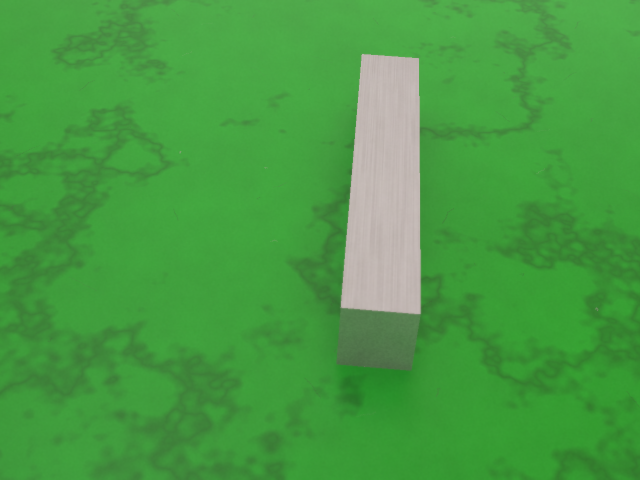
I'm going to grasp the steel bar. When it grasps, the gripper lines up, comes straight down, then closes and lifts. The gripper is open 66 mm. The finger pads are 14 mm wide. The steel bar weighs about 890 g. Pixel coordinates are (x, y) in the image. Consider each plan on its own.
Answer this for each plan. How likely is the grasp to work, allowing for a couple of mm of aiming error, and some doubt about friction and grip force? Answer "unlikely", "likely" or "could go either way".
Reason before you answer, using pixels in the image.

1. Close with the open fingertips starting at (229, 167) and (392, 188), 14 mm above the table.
Way in: a finger hits the steel bar at (395, 174).
Answer: unlikely

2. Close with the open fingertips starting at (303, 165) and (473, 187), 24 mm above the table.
Way in: clear.
The fingers overlap it by 5 mm from their tips.
Width at the pads: 26 mm
Once gripped, the pads press on it about 5° from head-on.
Weight: about 890 g
Center of mass: (383, 190), 3 mm horizontally from the middle of where it's gripped
The pads can hold that.
Answer: likely

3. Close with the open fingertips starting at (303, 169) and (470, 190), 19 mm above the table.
Way in: clear.
The fingers overlap it by 9 mm from their tips.
Width at the pads: 26 mm
Once gripped, the pads press on it about 5° from head-on.
Weight: about 890 g
Center of mass: (383, 190), 1 mm horizontally from the middle of where it's gripped
The pads can hold that.
Answer: likely

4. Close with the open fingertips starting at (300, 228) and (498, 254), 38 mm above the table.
Way in: clear.
Between the pads: nothing. They close 10 mm short of it.
Answer: unlikely

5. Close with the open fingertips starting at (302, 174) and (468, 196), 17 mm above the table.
Way in: clear.
The fingers overlap it by 11 mm from their tips.
Width at the pads: 26 mm
Once gripped, the pads press on it about 5° from head-on.
Weight: about 890 g
Center of mass: (383, 190), 1 mm horizontally from the middle of where it's gripped
The pads can hold that.
Answer: likely
